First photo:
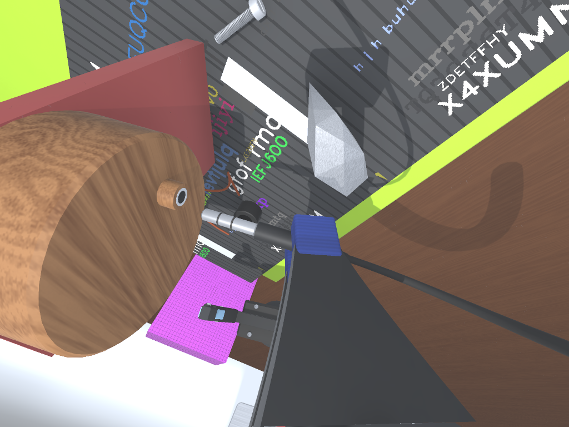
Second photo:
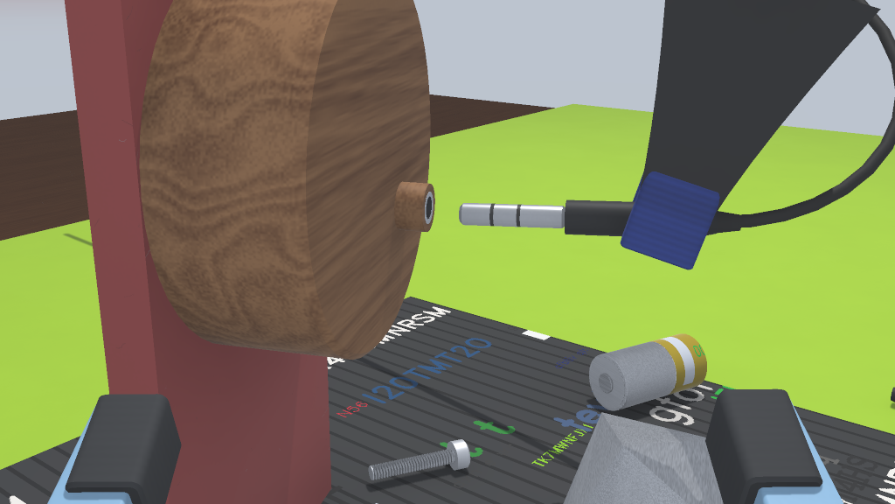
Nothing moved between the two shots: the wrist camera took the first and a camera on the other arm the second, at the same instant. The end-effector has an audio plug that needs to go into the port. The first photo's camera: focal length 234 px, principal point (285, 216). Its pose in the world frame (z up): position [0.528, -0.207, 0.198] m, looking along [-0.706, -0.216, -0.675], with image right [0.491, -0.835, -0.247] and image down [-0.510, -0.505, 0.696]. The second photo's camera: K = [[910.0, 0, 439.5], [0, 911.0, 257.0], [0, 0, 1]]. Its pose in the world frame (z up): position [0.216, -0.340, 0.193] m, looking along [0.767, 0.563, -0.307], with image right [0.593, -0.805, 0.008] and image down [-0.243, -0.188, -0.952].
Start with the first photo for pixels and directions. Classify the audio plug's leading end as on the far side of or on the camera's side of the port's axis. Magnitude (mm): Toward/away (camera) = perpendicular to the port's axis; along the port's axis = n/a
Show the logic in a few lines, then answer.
The first photo: tip at (203, 213), port at (181, 197)
The second photo: tip at (460, 213), port at (428, 207)
Let g be the gap along the axis, d the offset away from the first photo's camera, and s the offset downward in the first photo
s ≈ 5.1 mm
In the first photo it looks 12.1 mm out along the axis: 0.88 g + 0.47 d - 0.01 s = 12.1
In the second photo it looks 1.0 mm across the axis (down is positive): 0.81 d - 0.59 s = 1.0
Solving: g = 11.2 mm, d = 4.9 mm
Answer: 4.9 mm to the far side

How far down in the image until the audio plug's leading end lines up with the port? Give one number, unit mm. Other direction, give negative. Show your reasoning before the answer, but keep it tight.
Tip at (203, 213), port at (181, 197)
Gap along the axis ≈ 11.2 mm
Pushed straight in, it lands at (183, 207)
Its miss has a component of 9.9 px down in the image
Scale that way ≈ 1.95 px/mm
Offset = 9.9 / 1.95 = 5.1 mm
Answer: -5.1

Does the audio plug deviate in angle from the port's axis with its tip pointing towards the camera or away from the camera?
Away

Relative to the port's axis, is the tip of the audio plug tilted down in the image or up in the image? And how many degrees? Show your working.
Tip at (203, 213)
30 mm back along its center line: (257, 230)
If it were straight, that would be at (258, 229)
The difference has a component of 0.6 px down in the image
At about 1.97 px/mm, that's 0.6 / 1.97 = 0.3 mm
Its rear end leans asin(0.3 / 30) = 1° that way, so its tip points up in the image
Answer: 1 deg up
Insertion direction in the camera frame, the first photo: [-0.96, -0.28, 0.06]
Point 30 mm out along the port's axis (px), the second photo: (529, 215)
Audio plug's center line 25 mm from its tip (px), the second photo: (548, 216)
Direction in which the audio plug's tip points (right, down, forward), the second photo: [-0.97, -0.04, 0.22]
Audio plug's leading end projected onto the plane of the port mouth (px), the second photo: (422, 211)

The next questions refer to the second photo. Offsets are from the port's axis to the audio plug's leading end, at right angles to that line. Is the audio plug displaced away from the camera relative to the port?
No
